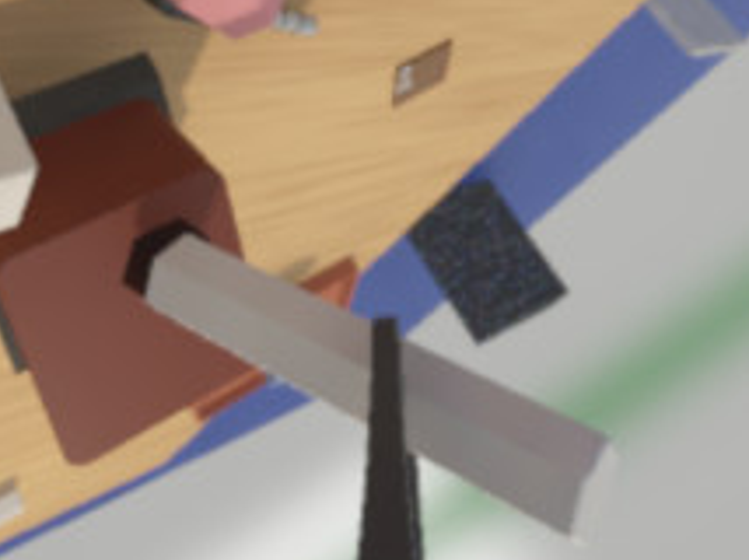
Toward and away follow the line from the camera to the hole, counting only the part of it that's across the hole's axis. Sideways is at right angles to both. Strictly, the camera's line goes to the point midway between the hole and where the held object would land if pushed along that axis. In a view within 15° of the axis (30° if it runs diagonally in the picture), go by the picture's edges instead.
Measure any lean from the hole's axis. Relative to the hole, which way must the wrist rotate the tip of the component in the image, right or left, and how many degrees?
Right, 19 degrees
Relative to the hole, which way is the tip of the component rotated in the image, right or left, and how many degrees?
Left, 19 degrees
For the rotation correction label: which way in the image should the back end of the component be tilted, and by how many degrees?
Left, 19°
